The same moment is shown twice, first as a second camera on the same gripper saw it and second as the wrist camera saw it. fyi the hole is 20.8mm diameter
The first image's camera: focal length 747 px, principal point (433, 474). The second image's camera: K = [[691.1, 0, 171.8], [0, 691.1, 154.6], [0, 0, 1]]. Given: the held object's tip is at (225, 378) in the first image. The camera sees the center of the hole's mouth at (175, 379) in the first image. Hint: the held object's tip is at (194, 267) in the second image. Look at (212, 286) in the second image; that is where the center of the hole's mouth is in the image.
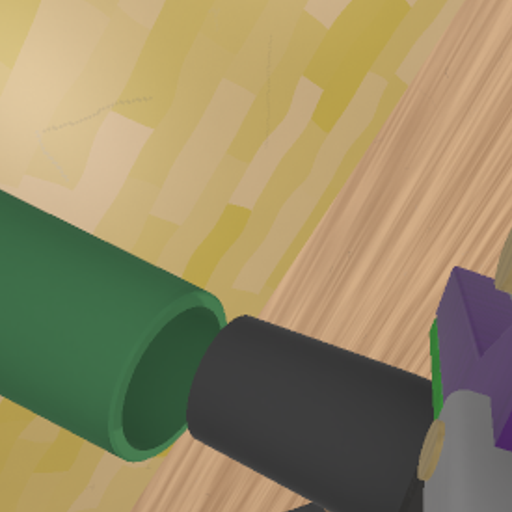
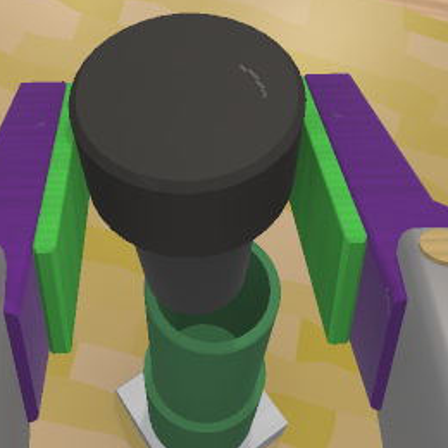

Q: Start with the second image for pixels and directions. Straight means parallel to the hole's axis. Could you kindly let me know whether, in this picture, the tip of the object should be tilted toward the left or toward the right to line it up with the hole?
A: The tip should be tilted toward the left.

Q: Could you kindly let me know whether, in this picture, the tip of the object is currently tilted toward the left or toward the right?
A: The tip is tilted toward the right.

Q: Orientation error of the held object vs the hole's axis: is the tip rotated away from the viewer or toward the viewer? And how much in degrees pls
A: toward, 1°

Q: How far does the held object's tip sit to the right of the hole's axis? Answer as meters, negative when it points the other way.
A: -0.003

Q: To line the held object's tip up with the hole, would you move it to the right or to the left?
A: right

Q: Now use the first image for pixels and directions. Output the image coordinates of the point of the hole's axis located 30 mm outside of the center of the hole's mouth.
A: (376, 481)

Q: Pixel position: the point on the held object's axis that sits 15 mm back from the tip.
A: (329, 424)

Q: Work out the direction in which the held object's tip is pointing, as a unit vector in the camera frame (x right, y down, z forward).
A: [-0.91, -0.40, 0.10]

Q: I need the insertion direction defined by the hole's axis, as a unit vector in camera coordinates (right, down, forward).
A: [-0.89, -0.45, 0.10]

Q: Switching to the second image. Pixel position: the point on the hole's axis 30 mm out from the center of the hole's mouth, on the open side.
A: (220, 199)

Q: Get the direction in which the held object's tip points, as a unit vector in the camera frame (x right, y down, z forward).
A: [0.05, 0.59, 0.80]

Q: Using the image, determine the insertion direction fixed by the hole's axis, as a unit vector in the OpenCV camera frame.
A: [0.01, 0.57, 0.82]

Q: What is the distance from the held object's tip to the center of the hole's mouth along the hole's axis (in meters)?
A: 0.007 m

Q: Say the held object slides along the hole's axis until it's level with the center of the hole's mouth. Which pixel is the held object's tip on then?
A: (194, 282)

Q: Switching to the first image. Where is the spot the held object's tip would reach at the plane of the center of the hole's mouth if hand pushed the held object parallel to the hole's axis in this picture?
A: (182, 357)

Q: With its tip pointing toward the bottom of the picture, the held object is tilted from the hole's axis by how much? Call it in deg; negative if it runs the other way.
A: 3

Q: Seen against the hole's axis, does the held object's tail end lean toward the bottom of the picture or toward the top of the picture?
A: up
